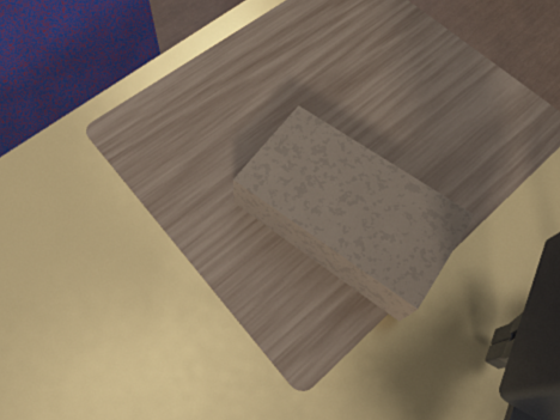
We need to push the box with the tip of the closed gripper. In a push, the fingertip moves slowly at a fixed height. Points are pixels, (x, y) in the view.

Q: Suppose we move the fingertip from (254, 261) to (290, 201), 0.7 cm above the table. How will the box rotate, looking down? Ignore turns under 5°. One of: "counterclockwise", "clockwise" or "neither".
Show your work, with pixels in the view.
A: In the view, it goes mostly up.
The center of mass is at (346, 208). Projected to the push's height, it's at (343, 213).
The push's line passes left of the center of mass.
Pushing up, left of the center of mass, turns it clockwise.
Answer: clockwise
